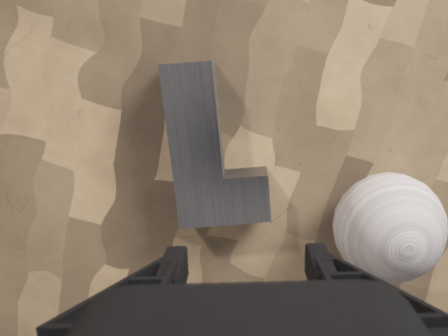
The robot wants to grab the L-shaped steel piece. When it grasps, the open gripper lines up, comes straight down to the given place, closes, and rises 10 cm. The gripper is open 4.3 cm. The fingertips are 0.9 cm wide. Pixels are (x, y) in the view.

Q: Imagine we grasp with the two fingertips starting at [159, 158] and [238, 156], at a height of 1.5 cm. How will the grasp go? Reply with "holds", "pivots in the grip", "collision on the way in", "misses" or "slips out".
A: holds
